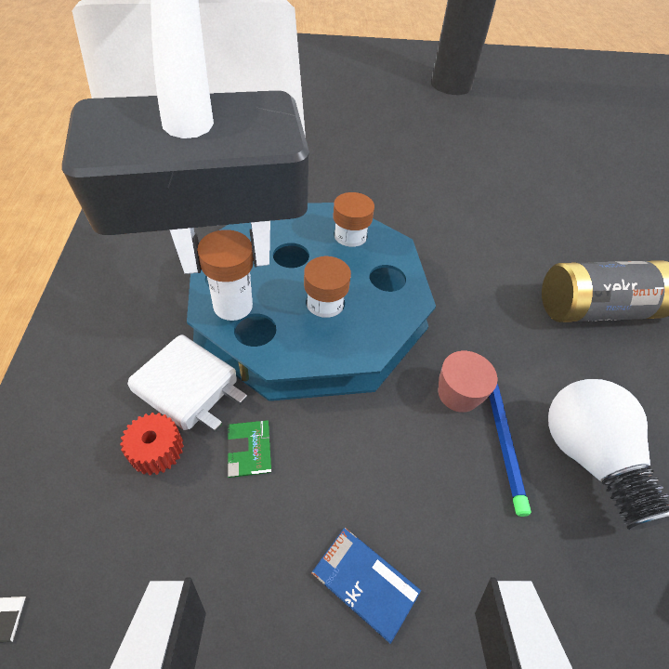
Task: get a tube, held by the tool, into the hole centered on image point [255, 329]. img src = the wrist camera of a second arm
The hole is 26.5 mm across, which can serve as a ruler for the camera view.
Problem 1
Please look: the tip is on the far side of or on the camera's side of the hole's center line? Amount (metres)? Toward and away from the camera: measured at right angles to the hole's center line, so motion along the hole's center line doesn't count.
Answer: Far side, 0.0159 m
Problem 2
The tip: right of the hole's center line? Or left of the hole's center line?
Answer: Left
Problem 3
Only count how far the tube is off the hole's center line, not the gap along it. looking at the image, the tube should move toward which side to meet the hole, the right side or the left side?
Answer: the right side
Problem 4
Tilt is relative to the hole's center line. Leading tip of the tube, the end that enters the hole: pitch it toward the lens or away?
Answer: Toward the lens
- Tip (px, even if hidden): (233, 306)
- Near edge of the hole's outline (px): (258, 346)
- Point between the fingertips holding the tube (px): (228, 267)
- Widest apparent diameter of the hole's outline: 42 px
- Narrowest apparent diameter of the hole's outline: 33 px
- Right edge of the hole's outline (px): (276, 326)
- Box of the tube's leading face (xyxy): [215, 293, 250, 319]
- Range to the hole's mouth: 29.4 cm
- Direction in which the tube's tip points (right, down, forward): [-0.10, 0.59, 0.80]
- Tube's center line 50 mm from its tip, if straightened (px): (223, 246)
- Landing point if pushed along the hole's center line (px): (234, 313)
